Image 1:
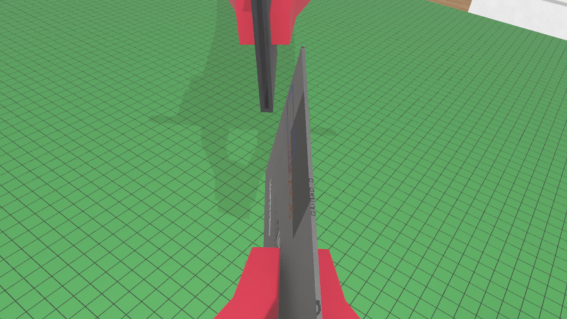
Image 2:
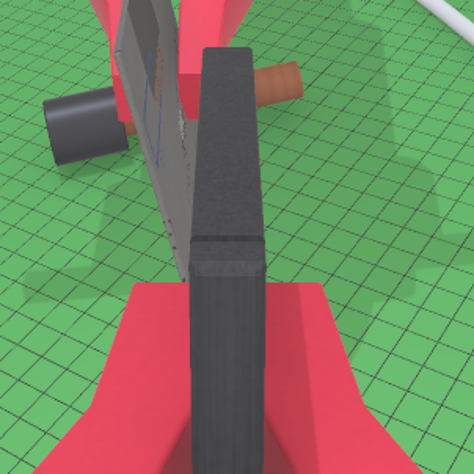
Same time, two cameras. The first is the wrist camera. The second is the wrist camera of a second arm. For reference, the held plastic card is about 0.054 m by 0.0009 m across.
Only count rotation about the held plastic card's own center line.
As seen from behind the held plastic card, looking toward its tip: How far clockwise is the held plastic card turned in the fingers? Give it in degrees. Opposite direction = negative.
12.0
